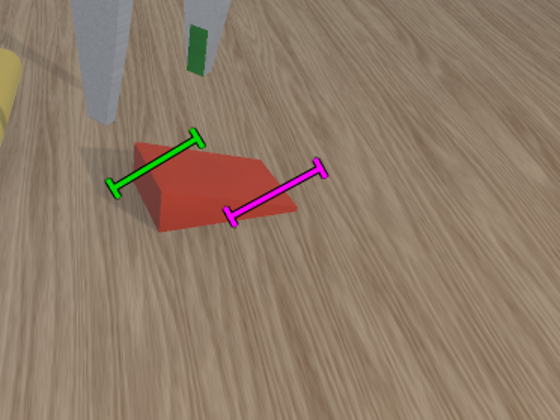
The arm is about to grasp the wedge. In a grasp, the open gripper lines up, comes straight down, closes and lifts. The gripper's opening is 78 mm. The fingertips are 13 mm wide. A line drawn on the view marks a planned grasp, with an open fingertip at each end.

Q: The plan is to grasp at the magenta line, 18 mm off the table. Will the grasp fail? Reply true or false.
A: true
